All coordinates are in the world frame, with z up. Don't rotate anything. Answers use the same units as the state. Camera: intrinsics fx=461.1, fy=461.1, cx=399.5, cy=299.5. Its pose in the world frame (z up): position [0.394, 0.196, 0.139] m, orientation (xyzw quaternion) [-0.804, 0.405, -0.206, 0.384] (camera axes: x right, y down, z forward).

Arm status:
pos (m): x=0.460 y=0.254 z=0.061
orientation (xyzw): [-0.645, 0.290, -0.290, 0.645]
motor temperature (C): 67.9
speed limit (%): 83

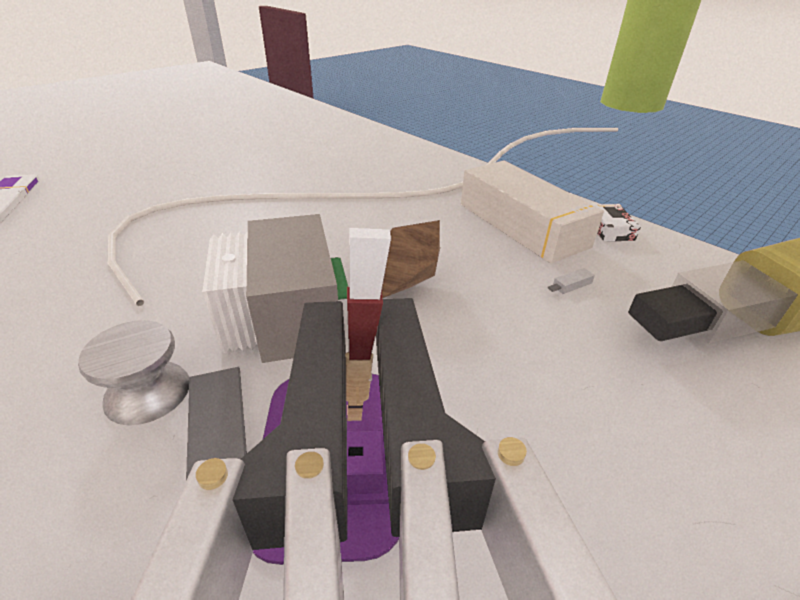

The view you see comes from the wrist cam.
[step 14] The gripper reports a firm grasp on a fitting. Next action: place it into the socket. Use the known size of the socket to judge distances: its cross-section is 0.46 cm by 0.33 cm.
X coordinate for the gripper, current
0.460
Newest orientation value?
[-0.645, 0.290, -0.290, 0.645]
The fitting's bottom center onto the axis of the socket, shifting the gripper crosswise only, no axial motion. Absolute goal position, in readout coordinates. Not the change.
x=0.457 y=0.252 z=0.061
